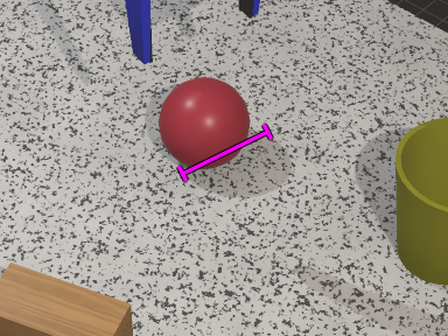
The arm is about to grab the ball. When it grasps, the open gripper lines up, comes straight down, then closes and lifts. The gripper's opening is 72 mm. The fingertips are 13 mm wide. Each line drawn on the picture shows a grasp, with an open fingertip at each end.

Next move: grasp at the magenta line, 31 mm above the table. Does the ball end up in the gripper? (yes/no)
no
